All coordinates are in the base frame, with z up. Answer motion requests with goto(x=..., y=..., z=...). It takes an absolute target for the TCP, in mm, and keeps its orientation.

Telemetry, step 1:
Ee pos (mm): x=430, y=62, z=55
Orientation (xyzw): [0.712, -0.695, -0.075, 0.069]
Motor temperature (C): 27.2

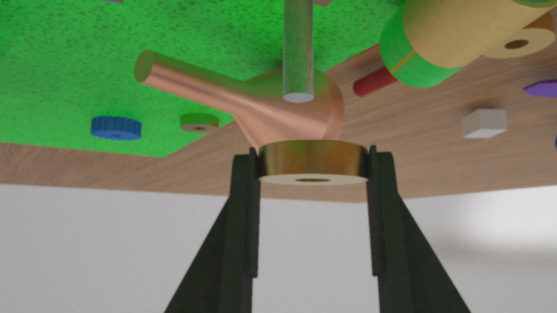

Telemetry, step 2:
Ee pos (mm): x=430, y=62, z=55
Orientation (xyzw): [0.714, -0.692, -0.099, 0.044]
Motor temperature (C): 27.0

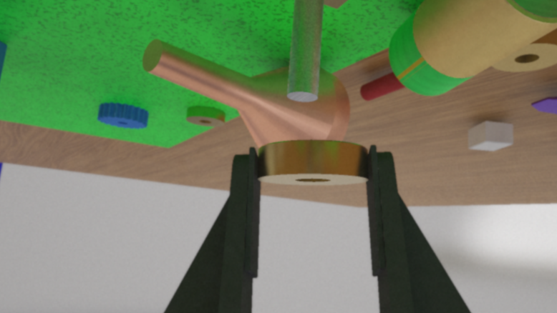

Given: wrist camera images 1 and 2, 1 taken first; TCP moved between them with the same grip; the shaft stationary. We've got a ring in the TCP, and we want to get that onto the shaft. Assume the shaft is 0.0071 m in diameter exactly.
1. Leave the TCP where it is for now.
goto(x=430, y=62, z=55)
